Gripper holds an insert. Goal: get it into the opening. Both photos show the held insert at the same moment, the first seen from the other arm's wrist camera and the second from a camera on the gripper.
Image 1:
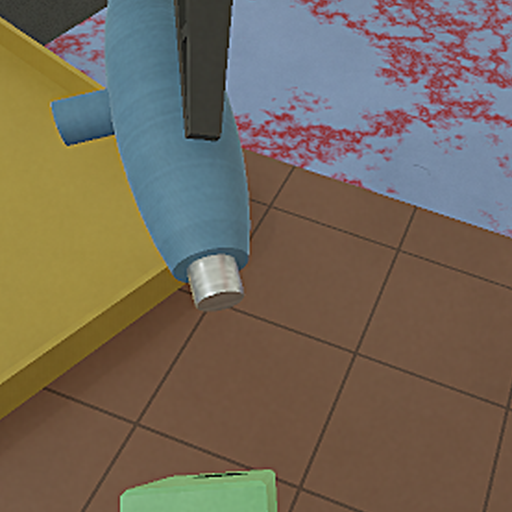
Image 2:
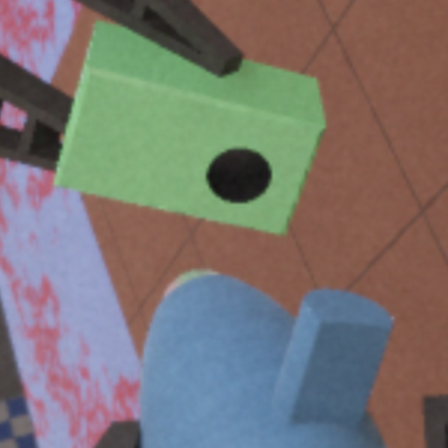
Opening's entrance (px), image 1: [221, 475]
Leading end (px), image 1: [220, 301]
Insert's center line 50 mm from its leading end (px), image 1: [154, 45]
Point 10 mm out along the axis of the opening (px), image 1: [217, 412]
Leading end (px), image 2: [197, 299]
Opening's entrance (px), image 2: [239, 175]
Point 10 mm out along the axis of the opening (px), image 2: [241, 215]
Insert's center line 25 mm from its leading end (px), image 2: [247, 419]
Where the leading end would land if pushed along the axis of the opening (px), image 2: [198, 179]
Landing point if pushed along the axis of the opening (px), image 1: [229, 476]

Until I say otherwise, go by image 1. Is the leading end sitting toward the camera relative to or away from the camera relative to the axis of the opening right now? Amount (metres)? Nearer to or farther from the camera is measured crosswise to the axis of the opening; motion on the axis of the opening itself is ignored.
Toward, 0.005 m

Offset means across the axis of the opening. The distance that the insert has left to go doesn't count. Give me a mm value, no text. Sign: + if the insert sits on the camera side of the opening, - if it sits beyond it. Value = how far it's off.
5

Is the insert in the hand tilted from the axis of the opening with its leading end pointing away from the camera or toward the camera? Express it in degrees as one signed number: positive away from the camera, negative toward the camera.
-10

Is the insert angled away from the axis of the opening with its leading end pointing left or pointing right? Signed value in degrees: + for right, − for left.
10

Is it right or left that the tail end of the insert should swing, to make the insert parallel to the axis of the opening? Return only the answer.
Right
